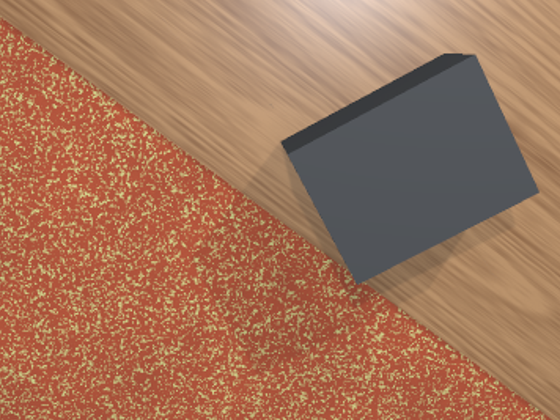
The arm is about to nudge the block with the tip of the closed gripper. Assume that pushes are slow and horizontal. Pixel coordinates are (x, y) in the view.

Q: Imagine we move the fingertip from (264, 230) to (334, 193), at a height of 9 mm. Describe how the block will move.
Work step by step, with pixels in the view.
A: In the view, it goes mostly right.
The center of mass is at (402, 165). Projected to the push's height, it's at (396, 161).
The push's line passes through the center of mass.
Pushing right, through the center of mass, slides it with almost no turn.
Answer: It slides along with almost no turn.
